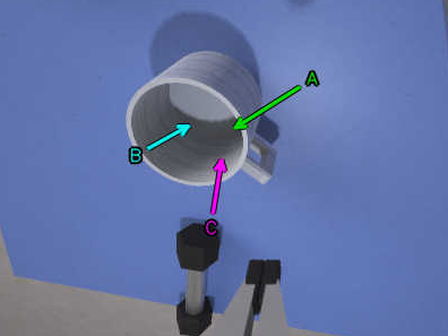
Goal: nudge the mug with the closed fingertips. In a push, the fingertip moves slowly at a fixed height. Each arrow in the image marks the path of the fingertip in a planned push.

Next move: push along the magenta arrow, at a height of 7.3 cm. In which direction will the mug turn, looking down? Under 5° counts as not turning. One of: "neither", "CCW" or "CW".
CCW
